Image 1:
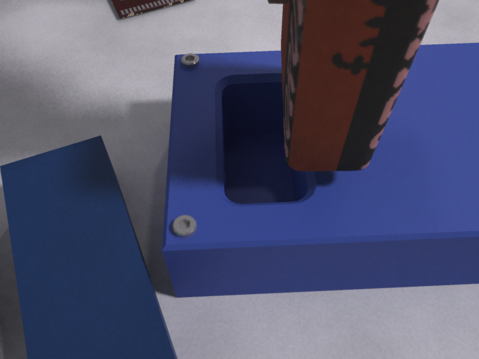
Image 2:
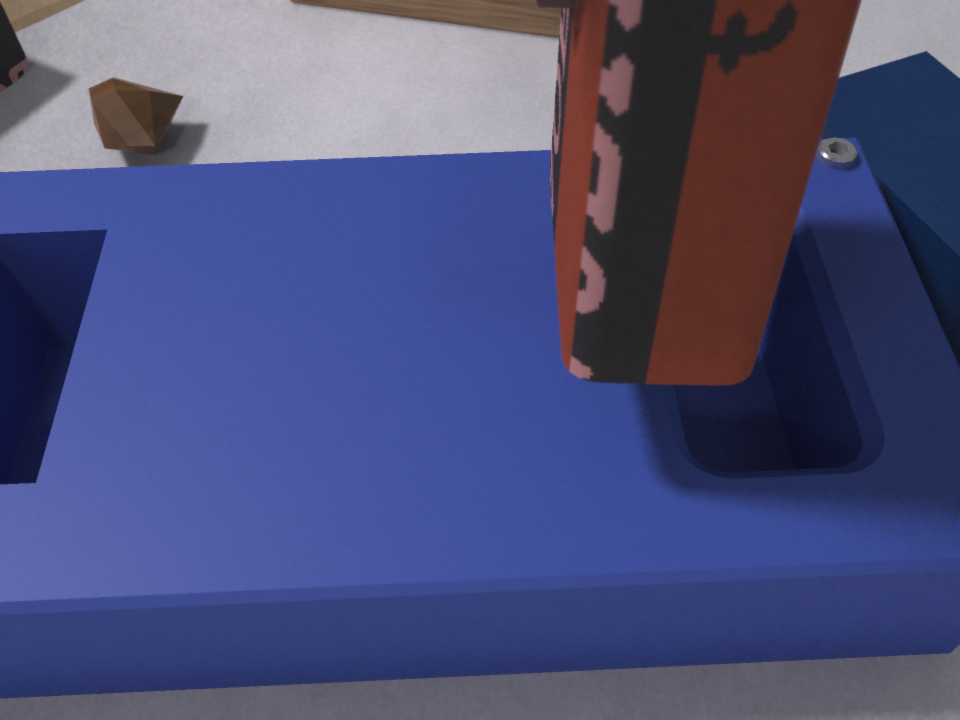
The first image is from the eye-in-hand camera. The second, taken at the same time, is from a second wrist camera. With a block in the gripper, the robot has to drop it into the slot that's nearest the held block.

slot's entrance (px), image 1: (261, 131)
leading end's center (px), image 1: (322, 95)
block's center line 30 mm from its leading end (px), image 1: (339, 6)
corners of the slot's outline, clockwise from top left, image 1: (220, 79), (290, 76), (310, 196), (224, 200)
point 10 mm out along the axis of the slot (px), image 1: (261, 106)
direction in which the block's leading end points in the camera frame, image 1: [0.04, 0.46, 0.89]
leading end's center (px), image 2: (639, 256)
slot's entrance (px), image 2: (744, 314)
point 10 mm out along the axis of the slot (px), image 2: (761, 263)
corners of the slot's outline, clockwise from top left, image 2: (638, 199), (784, 193), (877, 457), (694, 465)
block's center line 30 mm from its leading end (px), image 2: (676, 20)
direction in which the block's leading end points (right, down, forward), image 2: [-0.01, 0.73, 0.68]
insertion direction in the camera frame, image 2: [0.02, 0.60, 0.80]
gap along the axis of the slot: 12.6 mm
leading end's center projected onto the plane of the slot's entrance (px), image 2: (627, 321)
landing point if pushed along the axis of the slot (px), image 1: (316, 128)
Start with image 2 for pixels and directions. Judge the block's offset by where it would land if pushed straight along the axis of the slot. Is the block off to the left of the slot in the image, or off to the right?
It's off to the left.
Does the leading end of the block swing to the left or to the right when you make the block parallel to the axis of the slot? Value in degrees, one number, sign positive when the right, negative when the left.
-1.7
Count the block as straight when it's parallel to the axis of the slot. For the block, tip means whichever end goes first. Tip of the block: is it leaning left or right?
Right.
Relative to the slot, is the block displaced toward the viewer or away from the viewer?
Toward the viewer
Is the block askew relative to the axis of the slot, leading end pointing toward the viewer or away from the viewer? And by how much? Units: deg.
toward, 9.8°
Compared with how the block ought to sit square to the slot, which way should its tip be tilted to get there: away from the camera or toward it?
Away from the camera
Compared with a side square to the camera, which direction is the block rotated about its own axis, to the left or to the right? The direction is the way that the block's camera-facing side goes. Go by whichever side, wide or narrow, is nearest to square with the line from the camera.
right
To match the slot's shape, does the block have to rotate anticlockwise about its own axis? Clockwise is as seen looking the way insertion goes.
yes
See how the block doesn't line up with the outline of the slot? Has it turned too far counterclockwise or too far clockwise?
clockwise
